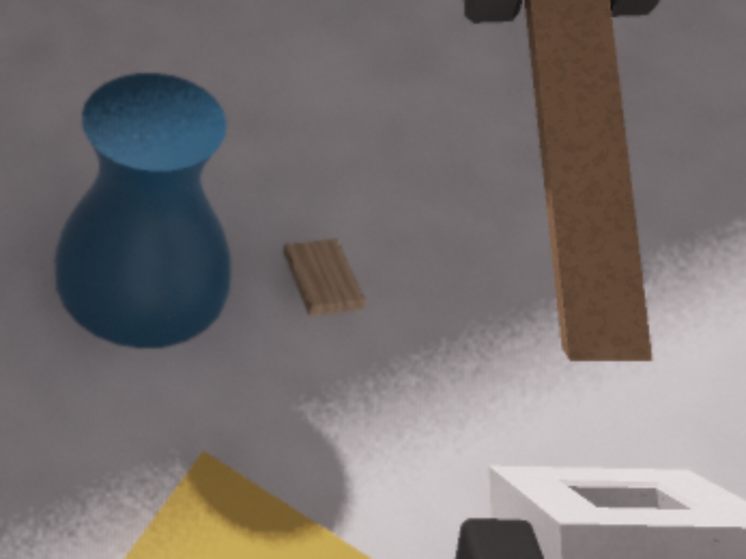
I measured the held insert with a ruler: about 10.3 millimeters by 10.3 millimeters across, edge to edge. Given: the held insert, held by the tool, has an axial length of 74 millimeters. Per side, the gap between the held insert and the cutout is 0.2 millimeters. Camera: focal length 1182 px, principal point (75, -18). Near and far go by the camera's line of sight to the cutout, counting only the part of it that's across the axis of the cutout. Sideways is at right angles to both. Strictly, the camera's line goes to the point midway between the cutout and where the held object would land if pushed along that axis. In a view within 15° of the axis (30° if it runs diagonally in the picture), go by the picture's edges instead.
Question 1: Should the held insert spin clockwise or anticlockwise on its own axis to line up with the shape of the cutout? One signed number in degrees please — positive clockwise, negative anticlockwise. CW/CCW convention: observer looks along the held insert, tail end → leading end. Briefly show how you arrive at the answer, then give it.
Across its leading end, its midline runs from (565, 354) to (646, 354)
Matched to the cutout, that would run from (567, 356) to (643, 353)
So it's rolled about 14° clockwise
So: -14
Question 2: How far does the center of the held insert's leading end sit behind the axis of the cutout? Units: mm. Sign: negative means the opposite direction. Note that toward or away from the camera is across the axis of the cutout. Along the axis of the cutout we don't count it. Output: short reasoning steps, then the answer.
Leading end at (605, 354), cutout at (629, 494)
Gap along the axis ≈ 11.3 mm
Pushed straight in, it lands at (610, 440)
Its miss has a component of 51.4 px away from the viewer
Scale that way ≈ 1.78 px/mm
Offset = 51.4 / 1.78 = 28.9 mm
So: 28.9
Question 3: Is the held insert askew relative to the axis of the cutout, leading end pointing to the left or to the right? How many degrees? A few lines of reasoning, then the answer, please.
Leading end at (605, 354)
30 mm back along its center line: (580, 135)
If it were straight, that would be at (593, 134)
The difference has a component of 12.3 px to the left
At about 7.68 px/mm, that's 12.3 / 7.68 = 1.6 mm
Its tail end leans asin(1.6 / 30) = 3° that way, so its leading end points to the right
So: right, 3°
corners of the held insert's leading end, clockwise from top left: (561, 349), (640, 348), (652, 360), (569, 360)
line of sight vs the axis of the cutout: 77°
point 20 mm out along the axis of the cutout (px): (618, 312)
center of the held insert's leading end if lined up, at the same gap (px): (623, 390)
